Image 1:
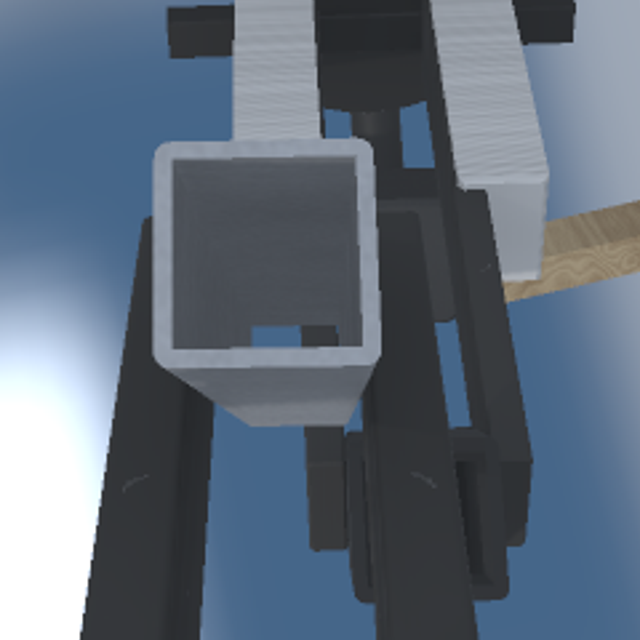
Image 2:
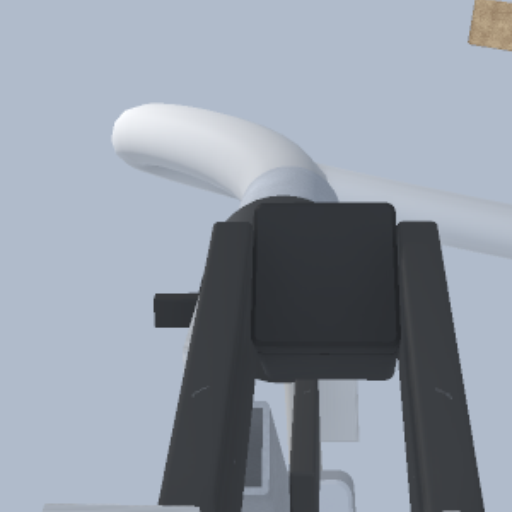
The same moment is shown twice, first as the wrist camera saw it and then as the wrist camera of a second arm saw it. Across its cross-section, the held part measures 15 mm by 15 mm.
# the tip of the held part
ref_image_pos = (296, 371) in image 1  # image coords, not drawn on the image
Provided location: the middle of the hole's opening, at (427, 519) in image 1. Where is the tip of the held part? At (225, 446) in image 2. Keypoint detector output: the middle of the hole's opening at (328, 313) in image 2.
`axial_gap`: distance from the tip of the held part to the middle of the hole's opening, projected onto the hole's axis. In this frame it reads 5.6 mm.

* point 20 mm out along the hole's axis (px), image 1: (438, 536)
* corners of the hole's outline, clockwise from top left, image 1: (370, 464), (477, 461), (485, 575), (376, 578)
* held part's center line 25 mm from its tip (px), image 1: (293, 359)
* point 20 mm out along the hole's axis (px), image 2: (330, 338)
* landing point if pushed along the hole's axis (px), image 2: (221, 442)
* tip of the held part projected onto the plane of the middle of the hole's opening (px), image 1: (296, 370)
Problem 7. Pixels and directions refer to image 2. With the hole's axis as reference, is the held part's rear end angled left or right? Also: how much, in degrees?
0°
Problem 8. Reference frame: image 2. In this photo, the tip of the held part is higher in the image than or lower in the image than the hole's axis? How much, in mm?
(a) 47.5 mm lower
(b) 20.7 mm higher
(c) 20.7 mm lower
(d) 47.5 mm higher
c
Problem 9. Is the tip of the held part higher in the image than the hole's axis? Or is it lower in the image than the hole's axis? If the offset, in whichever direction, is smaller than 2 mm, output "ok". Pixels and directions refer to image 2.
lower
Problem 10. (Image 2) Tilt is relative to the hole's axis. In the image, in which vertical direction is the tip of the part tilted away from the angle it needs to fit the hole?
Up
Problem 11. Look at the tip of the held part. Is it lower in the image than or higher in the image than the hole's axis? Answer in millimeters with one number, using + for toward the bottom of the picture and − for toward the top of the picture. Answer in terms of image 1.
-20.5
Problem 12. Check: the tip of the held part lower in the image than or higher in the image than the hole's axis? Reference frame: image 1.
higher
